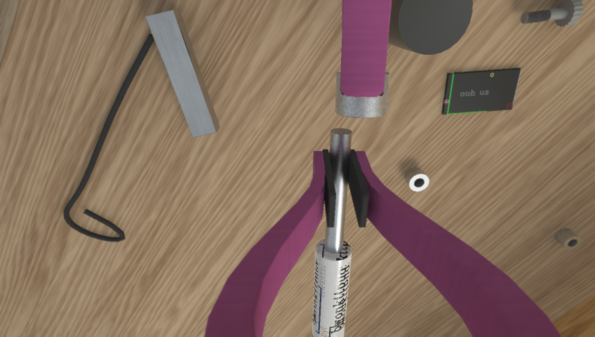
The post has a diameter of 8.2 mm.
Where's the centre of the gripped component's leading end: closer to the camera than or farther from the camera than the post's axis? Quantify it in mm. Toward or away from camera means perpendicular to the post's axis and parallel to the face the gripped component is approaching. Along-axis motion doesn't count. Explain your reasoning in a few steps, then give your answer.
Leading end at [360, 112], post at [341, 131]
Gap along the axis ≈ 8.3 mm
Pushed straight on, it lands at [358, 134]
Its miss has a component of 2.5 px closer to the camera
Scale that way ≈ 0.81 px/mm
Offset = 2.5 / 0.81 = 3.1 mm
=> Closer, 3.1 mm

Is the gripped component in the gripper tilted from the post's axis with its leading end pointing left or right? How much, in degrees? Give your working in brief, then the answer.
Leading end at [360, 112]
10 mm back along its center line: [362, 84]
If it were straight, that would be at [362, 84]
The difference has a component of 0.8 px left
At about 2.93 px/mm, that's 0.8 / 2.93 = 0.3 mm
Its back end leans asin(0.3 / 10) = 2° that way, so its leading end points right
=> Right, 2°

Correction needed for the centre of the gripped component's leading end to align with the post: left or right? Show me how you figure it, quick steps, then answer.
Leading end at [360, 112], post at [341, 131]
Gap along the axis ≈ 8.3 mm
Pushed straight on, it lands at [358, 134]
Its miss has a component of 17.4 px right
Scale that way ≈ 2.71 px/mm
Offset = 17.4 / 2.71 = 6.4 mm
=> Left

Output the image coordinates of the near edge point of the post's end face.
[340, 134]

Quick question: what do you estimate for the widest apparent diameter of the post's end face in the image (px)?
22 px

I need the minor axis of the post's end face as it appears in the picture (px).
6 px

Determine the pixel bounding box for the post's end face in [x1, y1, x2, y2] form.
[330, 128, 352, 134]

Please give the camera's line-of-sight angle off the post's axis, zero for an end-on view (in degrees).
73°

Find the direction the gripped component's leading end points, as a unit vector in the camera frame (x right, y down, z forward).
[0.01, 0.93, 0.36]
